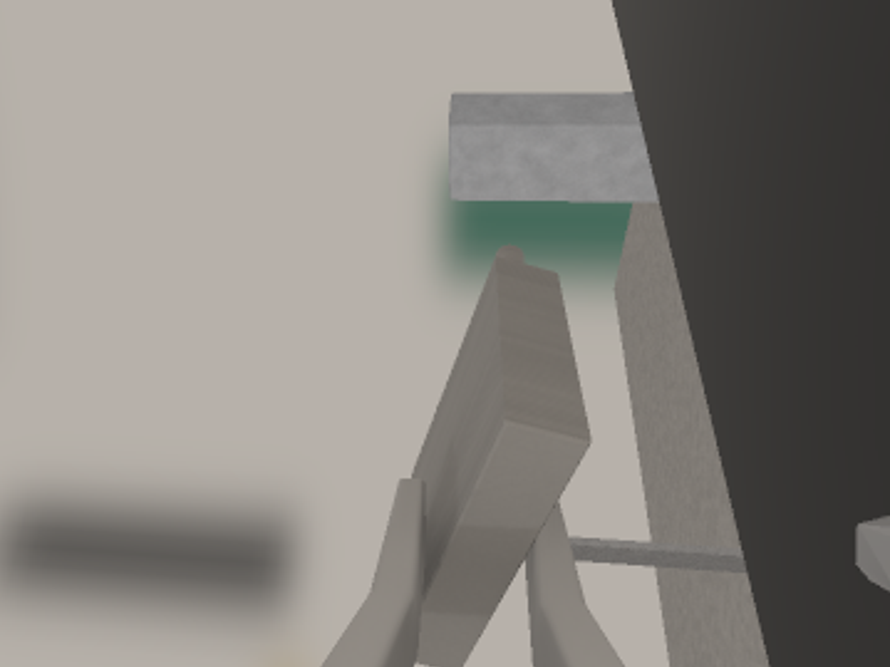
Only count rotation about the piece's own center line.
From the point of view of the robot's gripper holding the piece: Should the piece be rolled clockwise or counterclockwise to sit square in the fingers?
Counterclockwise

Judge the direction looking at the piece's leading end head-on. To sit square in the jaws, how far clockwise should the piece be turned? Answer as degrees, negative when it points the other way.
+17

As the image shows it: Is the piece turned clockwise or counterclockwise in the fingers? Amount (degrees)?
17° clockwise

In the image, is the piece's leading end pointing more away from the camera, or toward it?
Away

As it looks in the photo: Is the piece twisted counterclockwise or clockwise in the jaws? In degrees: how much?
17° clockwise
